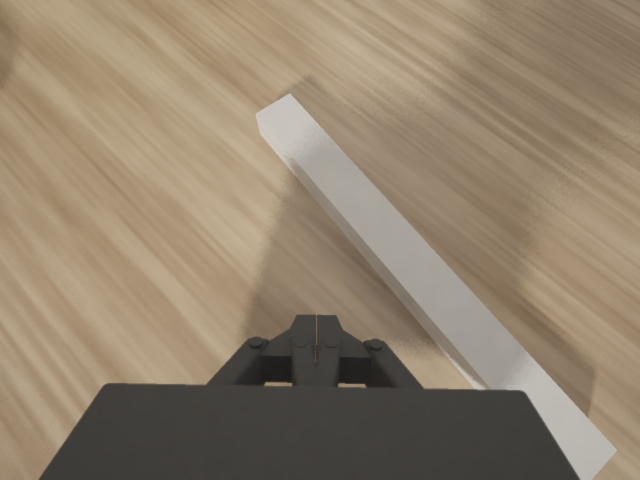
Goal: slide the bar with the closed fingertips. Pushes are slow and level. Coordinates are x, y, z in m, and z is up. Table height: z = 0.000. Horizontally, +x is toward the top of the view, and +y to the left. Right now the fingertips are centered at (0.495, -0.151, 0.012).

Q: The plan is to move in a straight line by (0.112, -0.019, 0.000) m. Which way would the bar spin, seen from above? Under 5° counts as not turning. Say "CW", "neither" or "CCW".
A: CW

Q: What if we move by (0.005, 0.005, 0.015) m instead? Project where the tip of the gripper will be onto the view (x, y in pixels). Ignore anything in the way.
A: (302, 309)
